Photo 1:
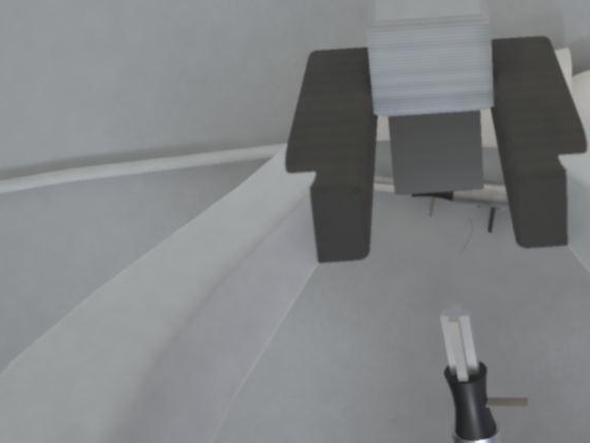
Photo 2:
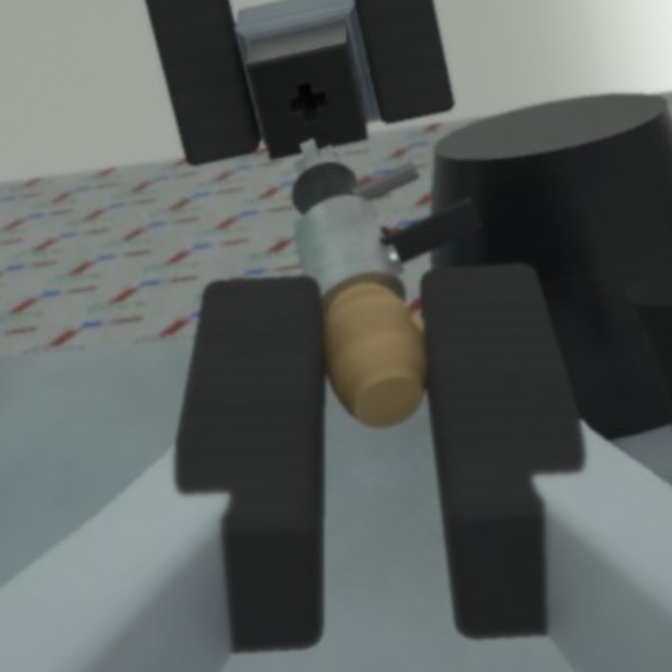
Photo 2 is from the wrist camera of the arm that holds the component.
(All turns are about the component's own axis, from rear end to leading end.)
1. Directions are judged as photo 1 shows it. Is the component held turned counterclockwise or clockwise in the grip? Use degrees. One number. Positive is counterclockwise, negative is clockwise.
-21.0
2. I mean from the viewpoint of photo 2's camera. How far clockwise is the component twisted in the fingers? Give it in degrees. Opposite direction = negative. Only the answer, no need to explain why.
-21.0
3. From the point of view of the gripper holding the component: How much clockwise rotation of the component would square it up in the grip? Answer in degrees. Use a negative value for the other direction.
21.0
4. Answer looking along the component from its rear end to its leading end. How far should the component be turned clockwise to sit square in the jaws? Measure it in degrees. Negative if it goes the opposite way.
21.0
